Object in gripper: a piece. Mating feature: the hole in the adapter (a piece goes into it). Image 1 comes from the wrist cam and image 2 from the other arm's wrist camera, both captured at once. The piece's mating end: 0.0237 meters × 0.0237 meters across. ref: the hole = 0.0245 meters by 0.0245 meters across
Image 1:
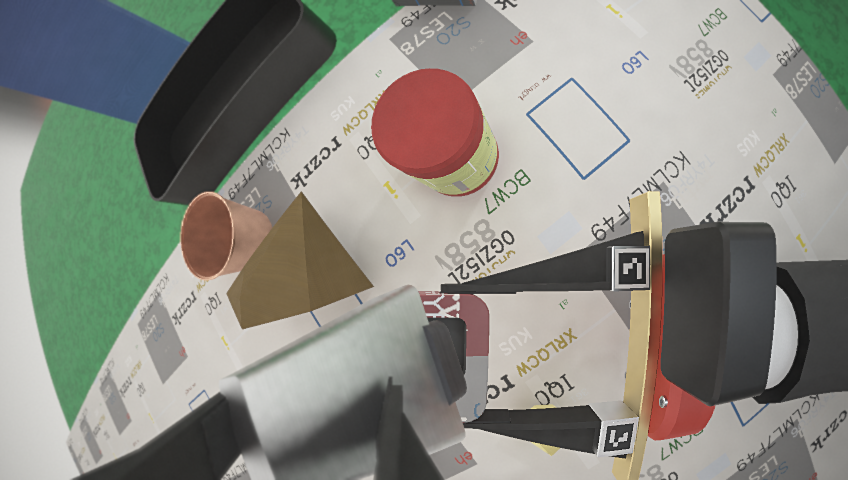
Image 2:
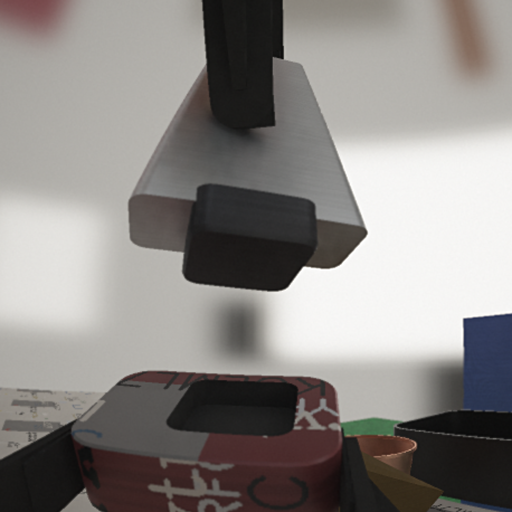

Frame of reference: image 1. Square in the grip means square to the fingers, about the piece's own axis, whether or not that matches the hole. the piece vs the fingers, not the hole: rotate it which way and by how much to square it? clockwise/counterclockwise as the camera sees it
clockwise, 22.4°

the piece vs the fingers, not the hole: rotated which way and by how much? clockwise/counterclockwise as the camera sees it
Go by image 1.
counterclockwise, 22.4°

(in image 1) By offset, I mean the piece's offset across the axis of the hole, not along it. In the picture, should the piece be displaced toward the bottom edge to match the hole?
Yes

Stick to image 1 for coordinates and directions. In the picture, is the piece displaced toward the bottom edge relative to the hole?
No

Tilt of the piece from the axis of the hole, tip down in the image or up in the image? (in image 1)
Up

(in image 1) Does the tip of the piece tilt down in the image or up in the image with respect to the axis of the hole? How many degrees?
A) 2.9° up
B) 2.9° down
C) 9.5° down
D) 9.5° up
A

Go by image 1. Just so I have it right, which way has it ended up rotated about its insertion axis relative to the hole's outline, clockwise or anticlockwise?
Anticlockwise
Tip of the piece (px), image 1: (426, 364)
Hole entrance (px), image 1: (433, 349)
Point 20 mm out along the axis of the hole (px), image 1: (435, 363)
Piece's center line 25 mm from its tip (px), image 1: (371, 390)
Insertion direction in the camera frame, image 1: [-0.01, 0.05, 1.00]
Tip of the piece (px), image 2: (244, 265)
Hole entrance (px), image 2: (236, 404)
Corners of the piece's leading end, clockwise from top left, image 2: (193, 228), (319, 246), (284, 293), (183, 282)
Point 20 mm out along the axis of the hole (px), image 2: (231, 309)
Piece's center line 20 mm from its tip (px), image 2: (248, 183)
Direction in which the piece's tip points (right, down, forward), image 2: [0.04, 0.90, -0.44]
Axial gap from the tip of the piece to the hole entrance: 28 mm
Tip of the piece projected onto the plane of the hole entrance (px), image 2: (249, 398)
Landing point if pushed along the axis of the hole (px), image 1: (424, 344)

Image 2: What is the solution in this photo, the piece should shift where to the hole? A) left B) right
A

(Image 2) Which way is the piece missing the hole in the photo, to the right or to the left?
It's missing it to the right.
